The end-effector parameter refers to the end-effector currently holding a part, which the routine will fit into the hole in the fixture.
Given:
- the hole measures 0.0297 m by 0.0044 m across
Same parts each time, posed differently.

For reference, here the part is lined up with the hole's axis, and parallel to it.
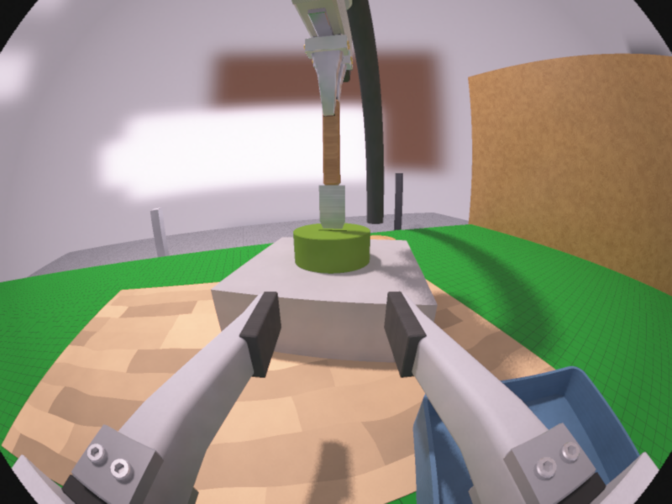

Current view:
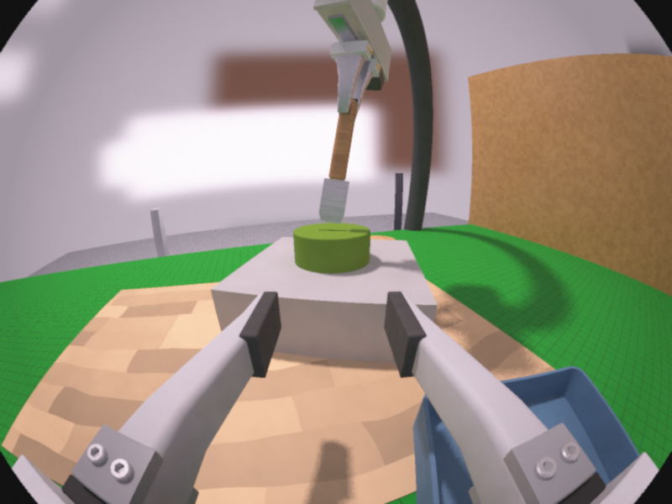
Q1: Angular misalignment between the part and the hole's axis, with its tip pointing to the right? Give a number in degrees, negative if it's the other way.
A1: -10
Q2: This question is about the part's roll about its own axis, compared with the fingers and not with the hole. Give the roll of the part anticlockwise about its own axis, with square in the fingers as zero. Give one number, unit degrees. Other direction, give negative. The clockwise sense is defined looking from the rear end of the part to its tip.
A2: 11
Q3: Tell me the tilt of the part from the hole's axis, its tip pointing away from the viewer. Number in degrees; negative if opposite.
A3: -5
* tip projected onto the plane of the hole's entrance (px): (330, 229)
